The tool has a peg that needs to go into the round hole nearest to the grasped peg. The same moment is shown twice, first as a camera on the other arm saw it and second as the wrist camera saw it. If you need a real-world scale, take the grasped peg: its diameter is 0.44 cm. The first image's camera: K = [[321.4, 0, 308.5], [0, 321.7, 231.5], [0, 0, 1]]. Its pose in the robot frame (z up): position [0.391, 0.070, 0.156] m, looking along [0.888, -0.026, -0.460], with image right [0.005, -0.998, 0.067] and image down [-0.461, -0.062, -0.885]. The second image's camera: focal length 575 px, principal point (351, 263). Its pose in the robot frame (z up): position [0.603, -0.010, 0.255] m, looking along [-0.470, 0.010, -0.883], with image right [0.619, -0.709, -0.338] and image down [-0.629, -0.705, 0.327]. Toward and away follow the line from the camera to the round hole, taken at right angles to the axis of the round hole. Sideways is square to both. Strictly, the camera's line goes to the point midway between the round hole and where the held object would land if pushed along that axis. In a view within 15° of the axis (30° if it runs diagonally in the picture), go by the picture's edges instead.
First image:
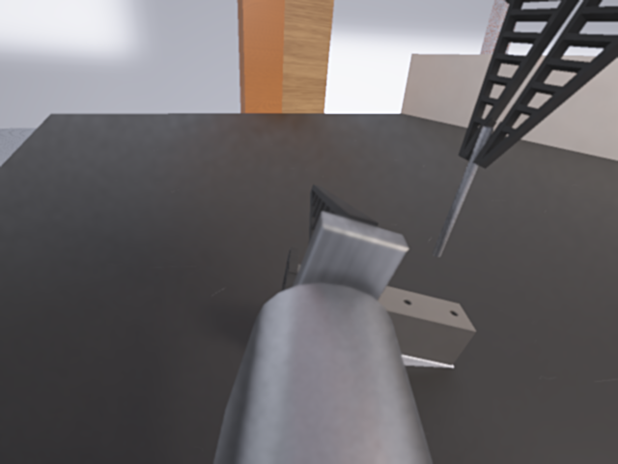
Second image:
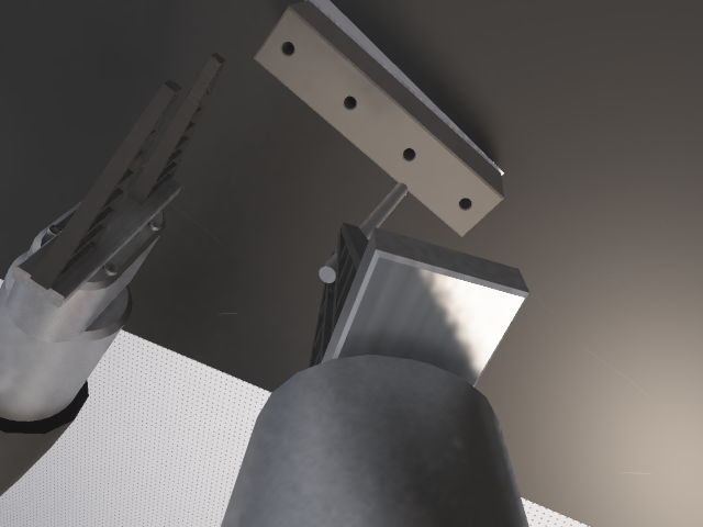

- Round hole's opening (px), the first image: (407, 301)
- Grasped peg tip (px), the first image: (436, 254)
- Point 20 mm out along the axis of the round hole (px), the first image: (422, 274)
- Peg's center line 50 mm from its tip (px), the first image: (472, 165)
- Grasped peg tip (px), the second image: (401, 189)
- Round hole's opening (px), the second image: (408, 154)
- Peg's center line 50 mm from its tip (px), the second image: (351, 246)
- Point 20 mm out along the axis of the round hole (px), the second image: (403, 171)
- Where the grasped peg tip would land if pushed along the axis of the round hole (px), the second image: (410, 157)
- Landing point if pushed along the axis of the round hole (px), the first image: (409, 302)

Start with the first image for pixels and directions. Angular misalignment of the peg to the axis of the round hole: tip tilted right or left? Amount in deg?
Right, 5°

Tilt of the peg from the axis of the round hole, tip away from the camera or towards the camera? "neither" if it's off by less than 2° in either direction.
Away

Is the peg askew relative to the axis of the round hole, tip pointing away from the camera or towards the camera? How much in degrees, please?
Away, 8°

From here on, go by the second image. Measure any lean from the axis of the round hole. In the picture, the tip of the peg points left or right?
right

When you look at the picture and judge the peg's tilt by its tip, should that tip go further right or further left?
The tip should go further left.
